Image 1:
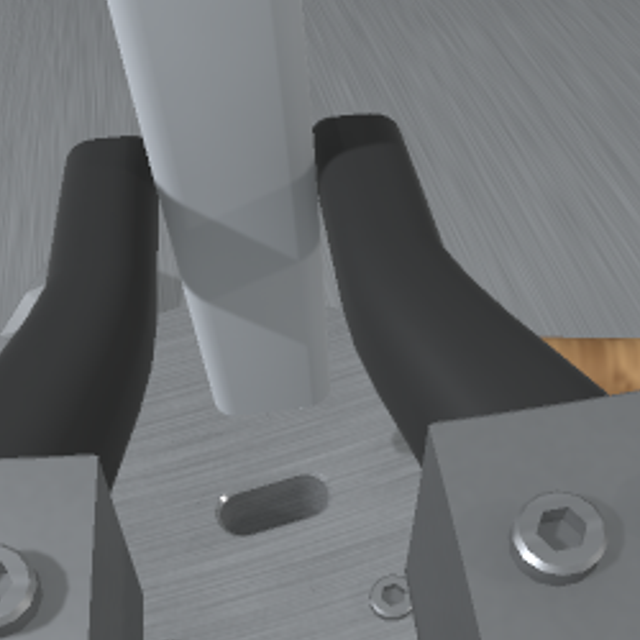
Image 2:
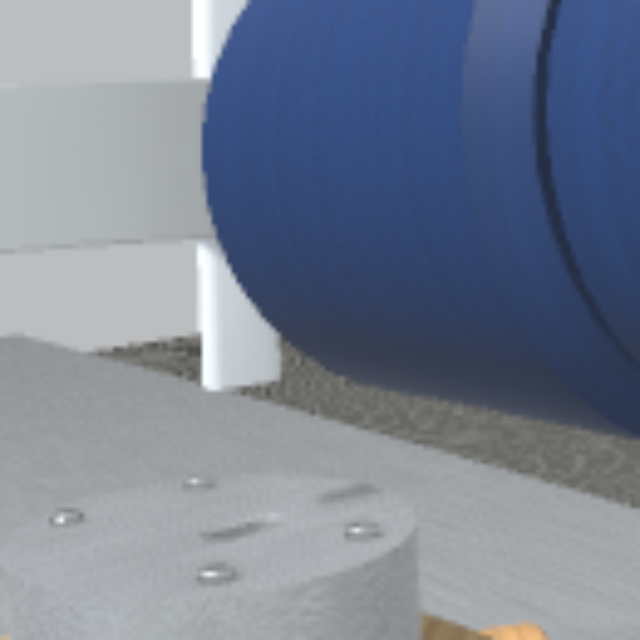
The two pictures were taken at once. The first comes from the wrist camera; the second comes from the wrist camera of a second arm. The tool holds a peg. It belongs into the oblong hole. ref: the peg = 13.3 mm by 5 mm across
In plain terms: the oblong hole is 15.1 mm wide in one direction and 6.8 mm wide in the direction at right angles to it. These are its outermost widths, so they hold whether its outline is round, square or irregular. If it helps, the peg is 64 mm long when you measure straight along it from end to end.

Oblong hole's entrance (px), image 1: (274, 502)
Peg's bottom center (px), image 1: (272, 392)
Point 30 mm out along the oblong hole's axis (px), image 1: (253, 367)
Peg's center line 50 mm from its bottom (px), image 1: (211, 34)
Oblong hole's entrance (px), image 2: (244, 527)
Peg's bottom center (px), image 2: (241, 381)
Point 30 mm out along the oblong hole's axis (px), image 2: (230, 351)
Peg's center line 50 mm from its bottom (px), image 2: (234, 76)
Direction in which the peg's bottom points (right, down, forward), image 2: [-0.02, 0.89, 0.45]
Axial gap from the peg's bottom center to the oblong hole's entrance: 24.7 mm
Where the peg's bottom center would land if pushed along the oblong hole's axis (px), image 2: (252, 525)
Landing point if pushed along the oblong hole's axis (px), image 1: (286, 498)
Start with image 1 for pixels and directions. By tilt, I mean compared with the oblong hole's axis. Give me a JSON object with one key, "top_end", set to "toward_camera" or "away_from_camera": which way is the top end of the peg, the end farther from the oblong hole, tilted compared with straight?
{"top_end": "toward_camera"}
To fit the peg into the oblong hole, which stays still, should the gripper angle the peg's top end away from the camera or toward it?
Angle the top end 6.7 degrees away from the camera.
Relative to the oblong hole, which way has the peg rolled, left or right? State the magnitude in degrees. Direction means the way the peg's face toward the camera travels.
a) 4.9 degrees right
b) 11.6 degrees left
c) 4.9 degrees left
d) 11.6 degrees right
b
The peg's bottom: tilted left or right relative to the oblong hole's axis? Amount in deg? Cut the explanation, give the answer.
Right, 1.0 degrees
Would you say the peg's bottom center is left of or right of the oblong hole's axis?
Right
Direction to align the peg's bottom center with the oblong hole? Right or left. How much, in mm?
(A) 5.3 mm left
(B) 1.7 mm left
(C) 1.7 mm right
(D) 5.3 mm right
B
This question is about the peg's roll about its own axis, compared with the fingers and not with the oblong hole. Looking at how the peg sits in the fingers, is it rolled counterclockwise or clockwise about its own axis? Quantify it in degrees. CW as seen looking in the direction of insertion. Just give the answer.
Counterclockwise, 0.3 degrees
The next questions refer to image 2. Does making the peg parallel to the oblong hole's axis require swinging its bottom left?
No
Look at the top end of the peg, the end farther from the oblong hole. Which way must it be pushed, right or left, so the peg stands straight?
Left
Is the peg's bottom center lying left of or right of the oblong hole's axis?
Right
